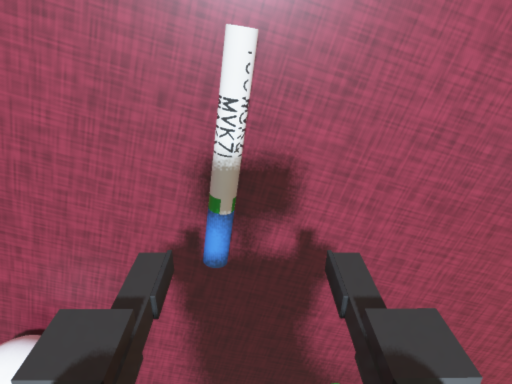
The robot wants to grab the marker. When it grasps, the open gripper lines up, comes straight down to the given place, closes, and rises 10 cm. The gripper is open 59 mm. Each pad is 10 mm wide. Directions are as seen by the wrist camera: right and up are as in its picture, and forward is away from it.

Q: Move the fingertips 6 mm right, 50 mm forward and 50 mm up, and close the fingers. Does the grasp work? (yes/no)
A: no

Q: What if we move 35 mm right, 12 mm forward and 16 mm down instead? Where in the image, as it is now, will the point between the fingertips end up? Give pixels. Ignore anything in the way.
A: (332, 290)

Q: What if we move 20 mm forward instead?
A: (250, 250)

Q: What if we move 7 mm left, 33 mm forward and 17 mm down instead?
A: (237, 281)

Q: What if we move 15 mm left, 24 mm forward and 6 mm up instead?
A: (218, 236)
